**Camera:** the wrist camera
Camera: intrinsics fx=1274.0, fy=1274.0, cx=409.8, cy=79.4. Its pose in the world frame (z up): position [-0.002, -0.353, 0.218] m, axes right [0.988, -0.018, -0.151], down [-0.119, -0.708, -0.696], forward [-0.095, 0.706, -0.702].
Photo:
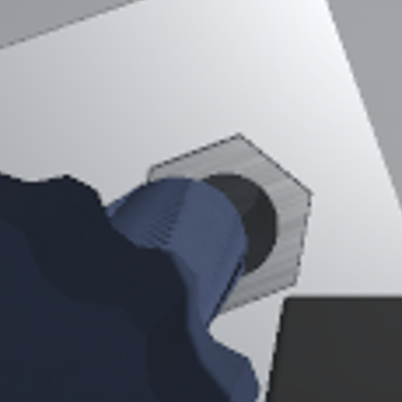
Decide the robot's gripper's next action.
Swing the gripped bolt's rear end 9.8° right, pivoting on its leading end. Move the gripped bolt 6.5 mm right and 7.1 mm down in the image. Then guide it straight in.
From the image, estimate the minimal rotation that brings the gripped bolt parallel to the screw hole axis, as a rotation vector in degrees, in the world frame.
[1, 7, 7]
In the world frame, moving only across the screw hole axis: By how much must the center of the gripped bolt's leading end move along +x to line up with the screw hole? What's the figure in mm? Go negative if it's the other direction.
5.3
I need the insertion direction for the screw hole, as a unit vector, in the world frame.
[-0.26, 0.73, -0.63]
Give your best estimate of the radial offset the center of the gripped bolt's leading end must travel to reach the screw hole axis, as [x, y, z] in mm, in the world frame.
[5.3, -4.1, -6.9]
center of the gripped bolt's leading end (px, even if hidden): (178, 244)
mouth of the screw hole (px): (224, 227)
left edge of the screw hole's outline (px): (169, 228)
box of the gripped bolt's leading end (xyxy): [113, 180, 243, 309]
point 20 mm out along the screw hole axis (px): (228, 250)
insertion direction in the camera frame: [-0.17, -0.05, 0.98]
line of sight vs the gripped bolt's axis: 14.4°
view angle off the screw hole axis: 9.4°
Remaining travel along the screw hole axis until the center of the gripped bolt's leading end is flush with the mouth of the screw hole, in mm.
Can't tell exactly when looking along the axis: about 46 to 67 mm. A look from the side would settle it.
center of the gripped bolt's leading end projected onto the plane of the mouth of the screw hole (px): (181, 182)
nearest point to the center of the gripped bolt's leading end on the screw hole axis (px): (237, 305)
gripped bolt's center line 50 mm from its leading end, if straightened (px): (172, 366)
